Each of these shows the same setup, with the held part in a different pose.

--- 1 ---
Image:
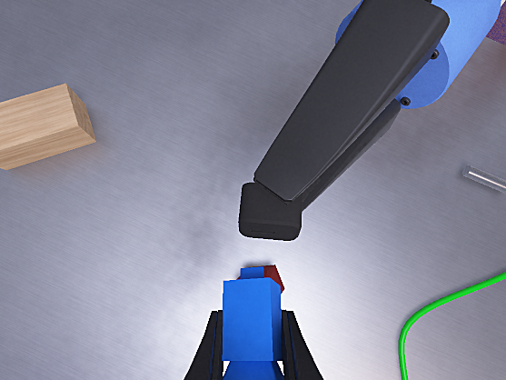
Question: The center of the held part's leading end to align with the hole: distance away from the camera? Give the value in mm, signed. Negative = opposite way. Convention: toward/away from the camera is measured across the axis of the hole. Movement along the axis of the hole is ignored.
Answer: -0.8
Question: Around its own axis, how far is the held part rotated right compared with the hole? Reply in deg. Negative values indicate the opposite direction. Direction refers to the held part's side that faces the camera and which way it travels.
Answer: -16
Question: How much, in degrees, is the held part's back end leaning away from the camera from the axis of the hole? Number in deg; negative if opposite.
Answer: 0

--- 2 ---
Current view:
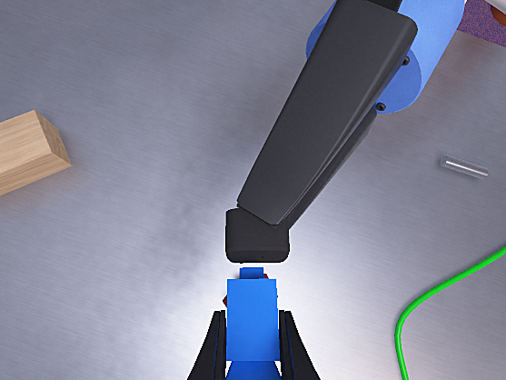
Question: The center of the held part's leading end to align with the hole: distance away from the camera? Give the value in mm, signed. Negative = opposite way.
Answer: 0.0
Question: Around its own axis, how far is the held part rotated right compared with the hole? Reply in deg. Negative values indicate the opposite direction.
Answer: 0
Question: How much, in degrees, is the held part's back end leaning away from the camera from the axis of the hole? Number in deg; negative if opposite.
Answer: 0

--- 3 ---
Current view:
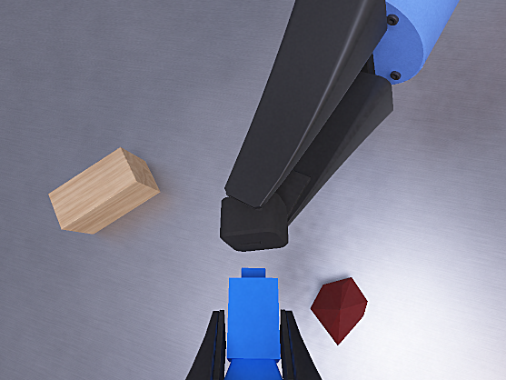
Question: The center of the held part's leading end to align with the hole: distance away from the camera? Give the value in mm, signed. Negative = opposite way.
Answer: -1.0
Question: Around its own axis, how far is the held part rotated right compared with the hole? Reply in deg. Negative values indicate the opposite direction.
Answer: +19
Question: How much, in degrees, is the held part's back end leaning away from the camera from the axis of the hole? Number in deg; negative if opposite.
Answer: -1

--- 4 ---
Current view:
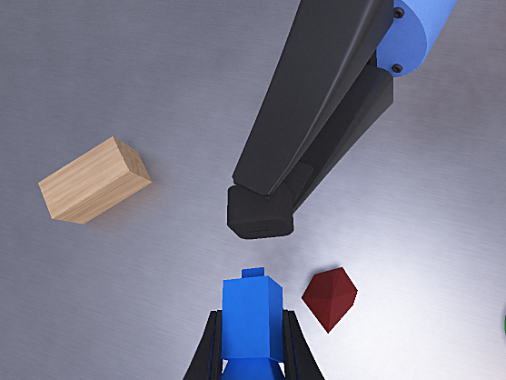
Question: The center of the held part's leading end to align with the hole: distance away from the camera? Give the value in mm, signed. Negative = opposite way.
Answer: -1.4
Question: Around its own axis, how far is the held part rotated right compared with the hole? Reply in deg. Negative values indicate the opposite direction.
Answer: -4
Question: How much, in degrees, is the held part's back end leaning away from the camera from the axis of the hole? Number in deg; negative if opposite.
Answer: -3

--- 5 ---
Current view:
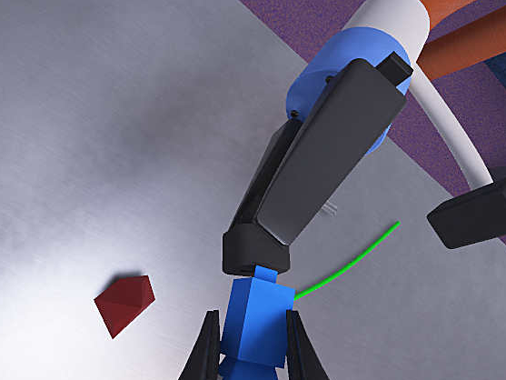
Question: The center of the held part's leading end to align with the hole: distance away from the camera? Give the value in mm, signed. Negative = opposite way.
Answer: +11.1
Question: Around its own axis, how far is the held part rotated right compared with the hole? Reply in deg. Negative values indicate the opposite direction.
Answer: -1
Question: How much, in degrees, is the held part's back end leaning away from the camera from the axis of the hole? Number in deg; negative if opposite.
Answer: +3

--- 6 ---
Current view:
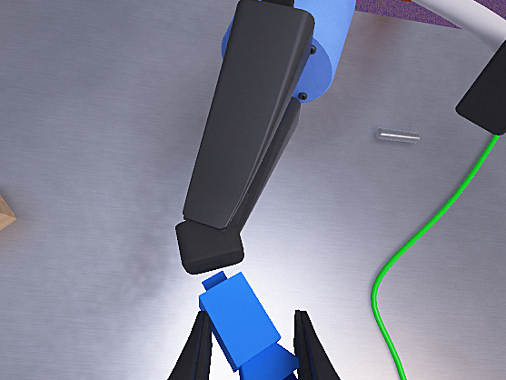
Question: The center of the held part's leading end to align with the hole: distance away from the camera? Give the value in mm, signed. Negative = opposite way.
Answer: +2.5
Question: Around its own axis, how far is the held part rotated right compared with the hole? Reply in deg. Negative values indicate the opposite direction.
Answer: +8
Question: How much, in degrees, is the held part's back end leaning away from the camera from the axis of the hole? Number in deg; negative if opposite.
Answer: -2
